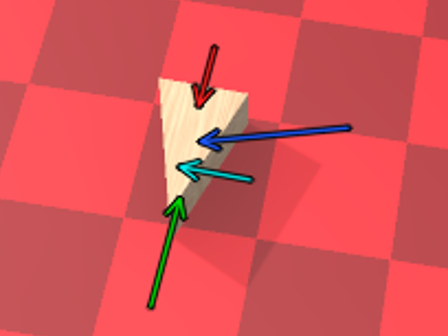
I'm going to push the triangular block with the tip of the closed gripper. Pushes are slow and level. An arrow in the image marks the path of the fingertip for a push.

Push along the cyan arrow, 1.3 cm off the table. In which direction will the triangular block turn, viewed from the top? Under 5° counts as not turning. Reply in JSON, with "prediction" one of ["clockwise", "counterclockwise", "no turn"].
{"prediction": "clockwise"}
